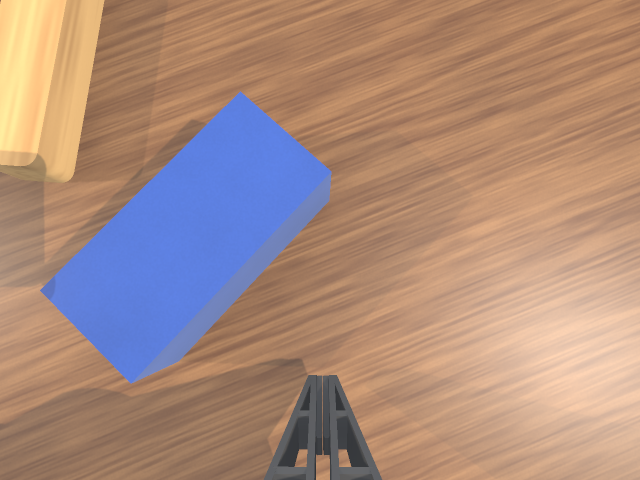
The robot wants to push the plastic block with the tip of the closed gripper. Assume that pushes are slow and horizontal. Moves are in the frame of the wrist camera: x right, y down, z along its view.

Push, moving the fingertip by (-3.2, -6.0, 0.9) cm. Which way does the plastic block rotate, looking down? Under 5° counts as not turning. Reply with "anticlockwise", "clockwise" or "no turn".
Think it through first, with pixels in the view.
The push goes from (322, 383) to (228, 197).
In the view, it goes mostly up.
The center of mass is at (206, 238).
The push's line passes right of the center of mass.
Pushing up, right of the center of mass, turns it counterclockwise.
Answer: anticlockwise

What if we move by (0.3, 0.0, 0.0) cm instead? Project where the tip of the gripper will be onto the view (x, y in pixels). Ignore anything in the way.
(333, 383)

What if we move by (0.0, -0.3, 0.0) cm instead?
(322, 374)

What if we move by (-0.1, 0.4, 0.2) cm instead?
(319, 394)

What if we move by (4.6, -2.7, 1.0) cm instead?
(455, 293)
